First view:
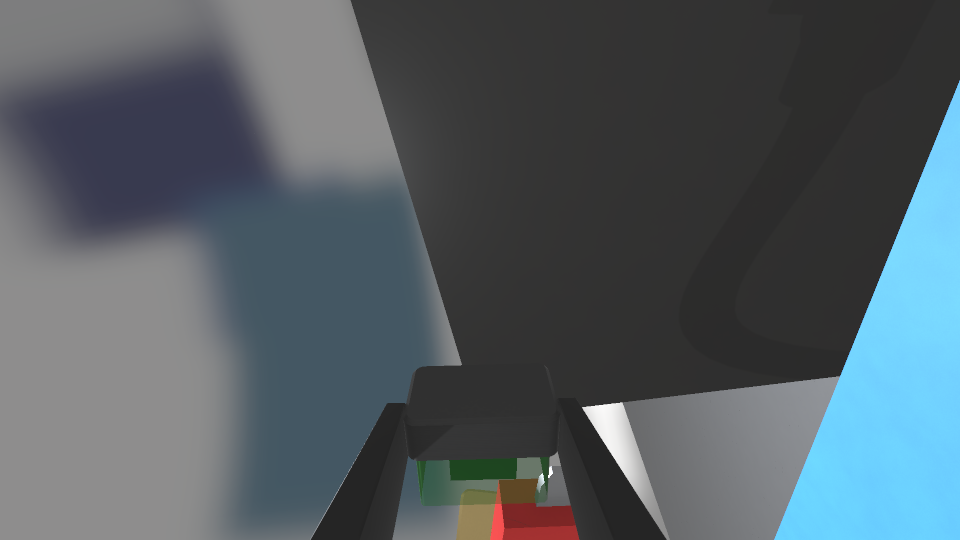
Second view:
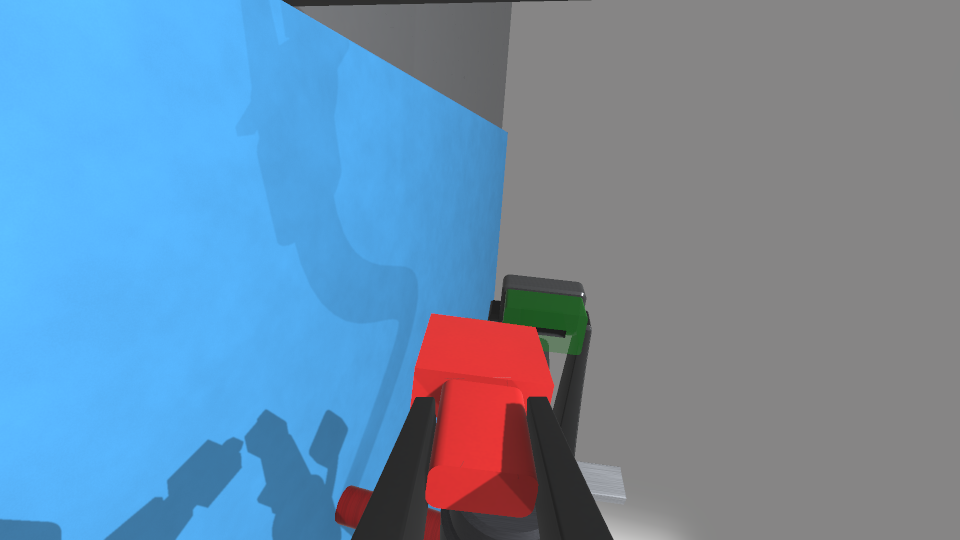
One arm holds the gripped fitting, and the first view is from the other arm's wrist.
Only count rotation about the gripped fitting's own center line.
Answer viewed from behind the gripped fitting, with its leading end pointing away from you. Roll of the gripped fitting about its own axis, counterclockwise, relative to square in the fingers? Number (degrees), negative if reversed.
-9

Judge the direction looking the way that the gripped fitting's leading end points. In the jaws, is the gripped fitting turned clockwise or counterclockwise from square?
Clockwise

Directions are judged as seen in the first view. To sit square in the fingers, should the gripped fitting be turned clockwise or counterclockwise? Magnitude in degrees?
Clockwise, 9°
